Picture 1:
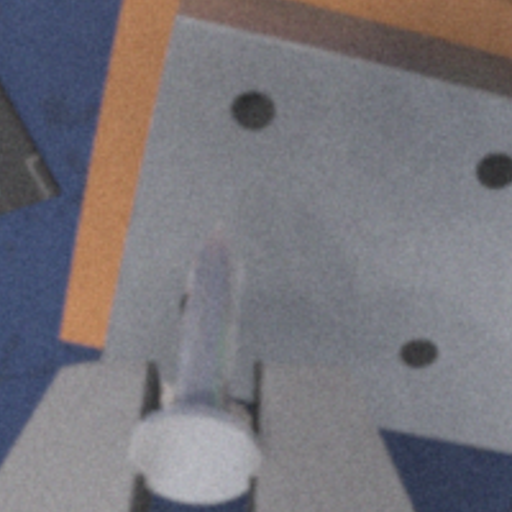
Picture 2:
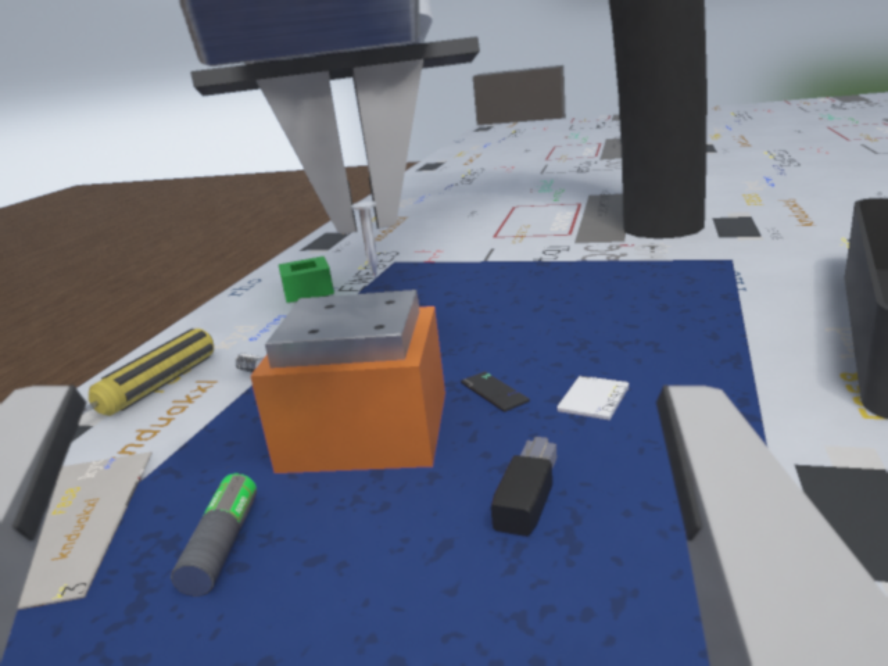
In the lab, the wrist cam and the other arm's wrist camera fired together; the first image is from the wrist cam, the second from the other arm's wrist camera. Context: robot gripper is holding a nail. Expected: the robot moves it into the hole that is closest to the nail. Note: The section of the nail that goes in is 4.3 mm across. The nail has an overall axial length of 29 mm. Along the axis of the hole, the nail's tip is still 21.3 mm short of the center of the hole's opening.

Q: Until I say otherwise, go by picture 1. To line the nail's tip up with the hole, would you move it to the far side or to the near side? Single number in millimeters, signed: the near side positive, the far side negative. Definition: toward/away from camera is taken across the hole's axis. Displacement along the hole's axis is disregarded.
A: 0

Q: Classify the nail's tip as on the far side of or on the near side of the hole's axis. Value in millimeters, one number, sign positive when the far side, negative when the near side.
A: 0

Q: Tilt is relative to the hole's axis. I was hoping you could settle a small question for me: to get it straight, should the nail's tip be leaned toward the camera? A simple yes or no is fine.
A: No

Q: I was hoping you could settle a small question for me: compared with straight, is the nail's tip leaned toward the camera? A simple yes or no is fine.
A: Yes

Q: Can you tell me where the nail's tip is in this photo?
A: (223, 222)

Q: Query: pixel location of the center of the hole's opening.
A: (253, 111)

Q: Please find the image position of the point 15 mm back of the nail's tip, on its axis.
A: (209, 333)

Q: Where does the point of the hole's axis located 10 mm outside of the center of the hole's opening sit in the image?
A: (247, 160)

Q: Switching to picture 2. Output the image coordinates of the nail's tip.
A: (375, 276)

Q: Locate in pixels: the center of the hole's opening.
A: (379, 327)

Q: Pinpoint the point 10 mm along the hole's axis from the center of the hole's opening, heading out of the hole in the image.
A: (375, 304)

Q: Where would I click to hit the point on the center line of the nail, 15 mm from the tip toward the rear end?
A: (369, 239)

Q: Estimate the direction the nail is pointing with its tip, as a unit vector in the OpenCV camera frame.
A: [0.12, 0.92, 0.37]

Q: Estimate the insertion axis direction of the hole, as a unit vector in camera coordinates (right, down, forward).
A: [0.11, 0.91, 0.40]

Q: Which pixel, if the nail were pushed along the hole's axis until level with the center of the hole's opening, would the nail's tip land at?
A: (383, 326)

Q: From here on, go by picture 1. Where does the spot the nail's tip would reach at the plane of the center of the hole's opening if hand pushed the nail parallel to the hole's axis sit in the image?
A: (239, 106)
